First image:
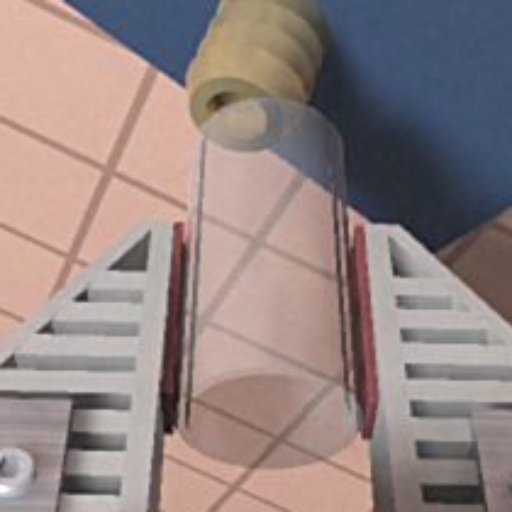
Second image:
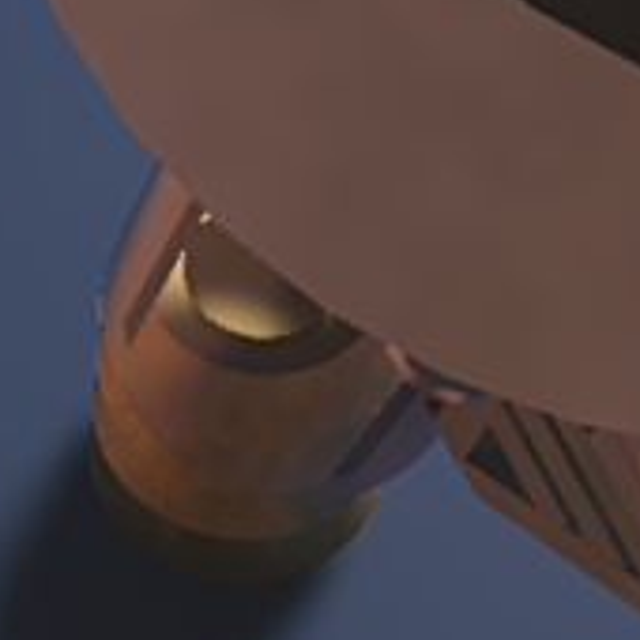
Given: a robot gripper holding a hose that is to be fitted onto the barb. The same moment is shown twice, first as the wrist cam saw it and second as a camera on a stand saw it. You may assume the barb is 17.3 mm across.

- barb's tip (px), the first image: x=236, y=116
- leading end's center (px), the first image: x=267, y=152
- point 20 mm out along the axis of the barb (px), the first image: x=192, y=221
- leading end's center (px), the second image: x=286, y=321
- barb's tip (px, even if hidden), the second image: x=261, y=269
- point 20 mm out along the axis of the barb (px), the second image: x=290, y=61
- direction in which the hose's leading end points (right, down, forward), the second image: [-0.13, 0.40, 0.91]
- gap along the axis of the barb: 3.8 mm
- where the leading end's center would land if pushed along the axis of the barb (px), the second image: x=281, y=358
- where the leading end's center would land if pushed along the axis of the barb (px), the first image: x=274, y=133
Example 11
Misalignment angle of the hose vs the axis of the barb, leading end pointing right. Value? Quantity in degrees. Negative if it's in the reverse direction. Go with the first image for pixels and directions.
-14
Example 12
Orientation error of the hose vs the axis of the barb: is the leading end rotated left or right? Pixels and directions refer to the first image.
left
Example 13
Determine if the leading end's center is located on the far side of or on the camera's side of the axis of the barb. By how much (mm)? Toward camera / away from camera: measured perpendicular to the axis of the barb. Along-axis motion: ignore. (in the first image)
0.5 mm to the far side
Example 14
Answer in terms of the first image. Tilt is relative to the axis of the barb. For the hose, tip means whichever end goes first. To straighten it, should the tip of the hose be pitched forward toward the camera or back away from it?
The tip should be pitched forward toward the camera.
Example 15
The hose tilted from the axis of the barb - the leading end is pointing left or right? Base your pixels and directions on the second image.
left
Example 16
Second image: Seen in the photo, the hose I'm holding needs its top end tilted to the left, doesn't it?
Yes
